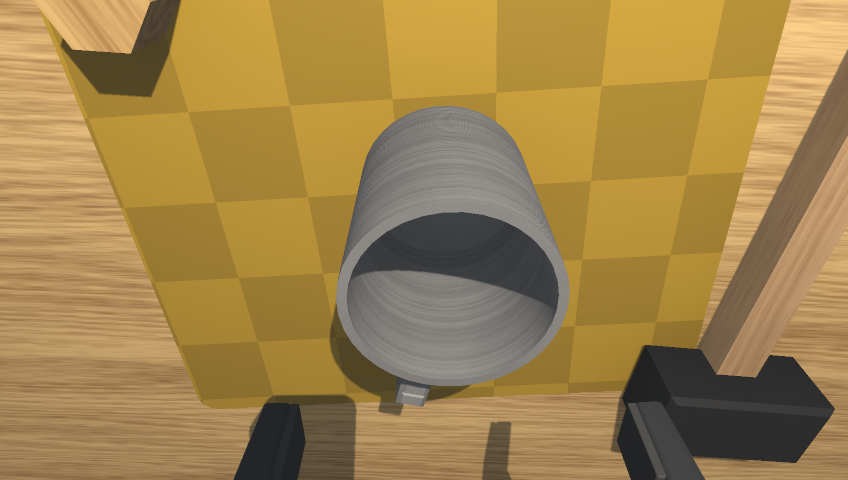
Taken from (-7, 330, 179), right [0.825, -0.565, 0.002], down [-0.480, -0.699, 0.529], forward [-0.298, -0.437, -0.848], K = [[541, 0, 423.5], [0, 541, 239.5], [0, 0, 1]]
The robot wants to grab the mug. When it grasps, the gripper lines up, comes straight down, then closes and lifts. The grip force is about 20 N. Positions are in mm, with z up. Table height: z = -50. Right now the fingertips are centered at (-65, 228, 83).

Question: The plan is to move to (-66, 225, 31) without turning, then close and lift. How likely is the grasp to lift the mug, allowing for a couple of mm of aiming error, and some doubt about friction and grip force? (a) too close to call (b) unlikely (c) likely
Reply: c
